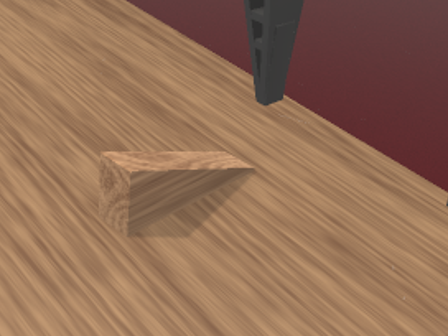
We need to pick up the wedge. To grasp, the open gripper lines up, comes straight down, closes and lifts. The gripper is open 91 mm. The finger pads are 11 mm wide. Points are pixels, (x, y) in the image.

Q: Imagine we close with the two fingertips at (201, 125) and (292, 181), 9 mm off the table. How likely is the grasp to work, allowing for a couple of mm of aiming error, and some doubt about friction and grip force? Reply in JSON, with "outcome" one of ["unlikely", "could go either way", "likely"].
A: {"outcome": "unlikely"}
